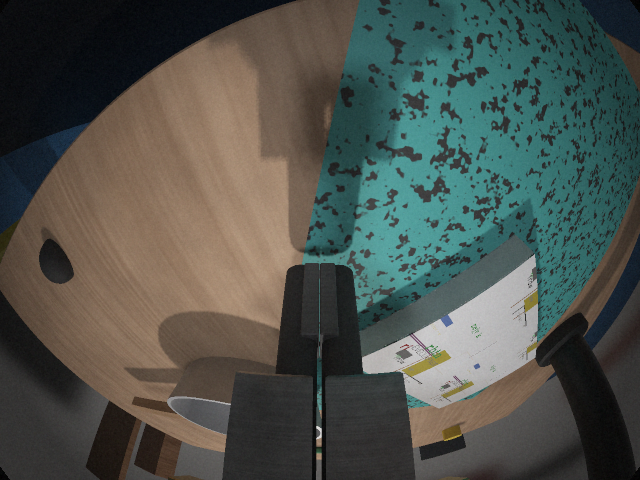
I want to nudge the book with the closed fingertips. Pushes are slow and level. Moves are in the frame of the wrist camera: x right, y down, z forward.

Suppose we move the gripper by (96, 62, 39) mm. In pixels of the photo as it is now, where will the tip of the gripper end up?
(451, 349)

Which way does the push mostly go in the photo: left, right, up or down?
right

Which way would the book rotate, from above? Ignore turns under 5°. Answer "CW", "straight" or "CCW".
straight

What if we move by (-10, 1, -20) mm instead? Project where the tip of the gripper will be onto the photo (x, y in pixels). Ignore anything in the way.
(293, 290)

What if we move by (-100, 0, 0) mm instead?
(138, 272)

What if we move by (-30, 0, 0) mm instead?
(255, 279)

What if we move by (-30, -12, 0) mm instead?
(253, 253)
